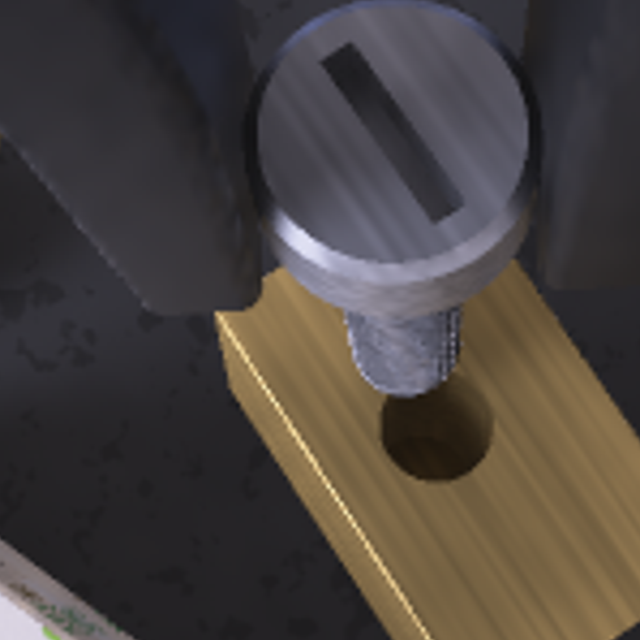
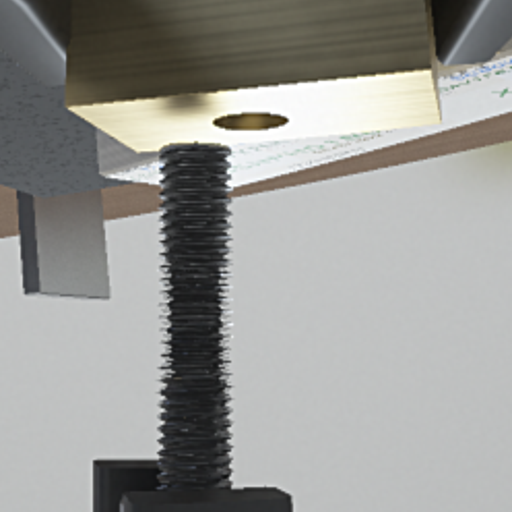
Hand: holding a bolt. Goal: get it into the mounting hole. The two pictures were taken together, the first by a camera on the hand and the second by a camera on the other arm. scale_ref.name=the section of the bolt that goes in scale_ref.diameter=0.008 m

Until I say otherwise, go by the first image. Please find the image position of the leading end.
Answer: [405, 343]
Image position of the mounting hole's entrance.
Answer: [436, 425]
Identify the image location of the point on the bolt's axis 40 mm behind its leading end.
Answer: [394, 163]
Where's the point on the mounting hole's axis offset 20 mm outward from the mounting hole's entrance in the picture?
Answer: [453, 363]
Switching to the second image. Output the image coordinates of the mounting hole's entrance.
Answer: [250, 122]
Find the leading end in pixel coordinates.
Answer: [195, 147]
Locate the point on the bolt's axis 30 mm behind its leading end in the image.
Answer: [195, 435]
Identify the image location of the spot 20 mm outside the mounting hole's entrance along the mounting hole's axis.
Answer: [256, 312]
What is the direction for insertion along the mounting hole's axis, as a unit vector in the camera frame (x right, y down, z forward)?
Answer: [-0.01, -0.94, 0.34]
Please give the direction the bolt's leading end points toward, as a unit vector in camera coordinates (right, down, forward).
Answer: [0.00, -0.96, 0.29]
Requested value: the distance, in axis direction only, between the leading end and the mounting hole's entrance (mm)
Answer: 2.5 mm
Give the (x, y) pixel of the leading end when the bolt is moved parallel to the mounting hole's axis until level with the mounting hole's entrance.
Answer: [195, 124]
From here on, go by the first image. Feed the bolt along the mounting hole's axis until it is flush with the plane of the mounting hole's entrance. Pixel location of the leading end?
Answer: [404, 351]
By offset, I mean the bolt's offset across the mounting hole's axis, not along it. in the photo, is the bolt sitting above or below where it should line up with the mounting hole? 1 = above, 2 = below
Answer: 1
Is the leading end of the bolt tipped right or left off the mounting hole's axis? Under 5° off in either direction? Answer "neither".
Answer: neither
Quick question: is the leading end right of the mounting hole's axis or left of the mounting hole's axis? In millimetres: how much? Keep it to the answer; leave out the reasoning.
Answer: Left, 2.3 mm
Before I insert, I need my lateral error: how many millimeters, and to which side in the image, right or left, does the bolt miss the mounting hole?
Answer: 2.3 mm, left
